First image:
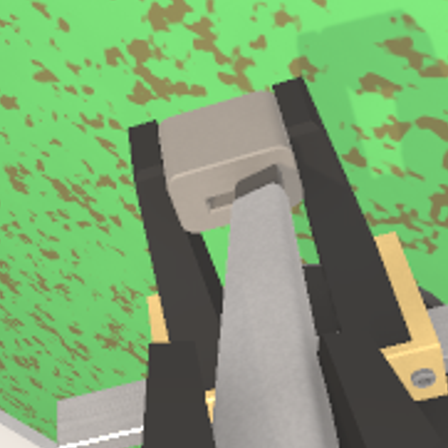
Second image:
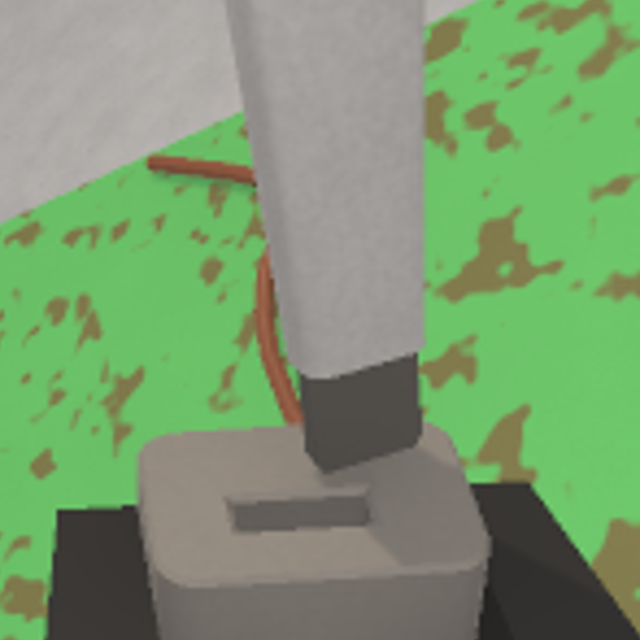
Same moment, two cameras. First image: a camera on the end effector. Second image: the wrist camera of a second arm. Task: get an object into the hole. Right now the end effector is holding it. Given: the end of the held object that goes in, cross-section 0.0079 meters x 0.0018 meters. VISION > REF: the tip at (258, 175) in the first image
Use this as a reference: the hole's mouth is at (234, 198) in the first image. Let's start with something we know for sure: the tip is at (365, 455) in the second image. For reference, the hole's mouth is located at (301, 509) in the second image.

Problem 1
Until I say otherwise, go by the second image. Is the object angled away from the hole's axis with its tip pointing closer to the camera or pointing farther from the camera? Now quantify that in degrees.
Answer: closer, 10°
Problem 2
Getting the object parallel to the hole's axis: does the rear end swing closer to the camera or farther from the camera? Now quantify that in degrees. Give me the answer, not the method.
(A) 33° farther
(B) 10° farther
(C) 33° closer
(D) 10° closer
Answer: D
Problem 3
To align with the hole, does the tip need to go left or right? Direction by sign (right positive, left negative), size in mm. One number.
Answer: -3.9
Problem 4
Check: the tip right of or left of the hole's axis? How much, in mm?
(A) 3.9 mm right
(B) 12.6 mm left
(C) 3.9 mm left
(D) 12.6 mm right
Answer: A
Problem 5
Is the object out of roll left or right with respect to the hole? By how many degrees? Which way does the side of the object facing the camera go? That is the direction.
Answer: right, 15°
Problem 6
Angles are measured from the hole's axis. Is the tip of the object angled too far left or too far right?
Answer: Too far right
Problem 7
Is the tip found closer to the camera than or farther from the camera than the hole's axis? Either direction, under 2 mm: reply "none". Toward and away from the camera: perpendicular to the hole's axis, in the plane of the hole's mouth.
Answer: farther
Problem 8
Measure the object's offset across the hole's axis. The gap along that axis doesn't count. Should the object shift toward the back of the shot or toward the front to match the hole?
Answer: Toward the front
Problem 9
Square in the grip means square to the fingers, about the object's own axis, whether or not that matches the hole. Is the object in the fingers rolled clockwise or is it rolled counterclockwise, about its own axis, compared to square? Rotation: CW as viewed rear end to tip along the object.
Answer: counterclockwise
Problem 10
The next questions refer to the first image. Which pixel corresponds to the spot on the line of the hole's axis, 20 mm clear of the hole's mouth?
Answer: (254, 283)
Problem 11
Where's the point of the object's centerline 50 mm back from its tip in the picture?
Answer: (269, 382)
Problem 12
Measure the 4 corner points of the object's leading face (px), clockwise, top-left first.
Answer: (238, 181), (274, 163), (278, 170), (242, 187)
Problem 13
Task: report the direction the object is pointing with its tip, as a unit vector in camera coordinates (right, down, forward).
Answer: [0.13, -0.53, 0.84]
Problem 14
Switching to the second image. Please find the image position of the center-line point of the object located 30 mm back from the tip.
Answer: (328, 42)
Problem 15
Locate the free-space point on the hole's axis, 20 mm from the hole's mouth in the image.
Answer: (318, 269)
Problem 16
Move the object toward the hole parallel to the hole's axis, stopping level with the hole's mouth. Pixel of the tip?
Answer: (364, 461)
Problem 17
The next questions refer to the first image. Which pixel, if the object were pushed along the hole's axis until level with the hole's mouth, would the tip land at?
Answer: (257, 173)
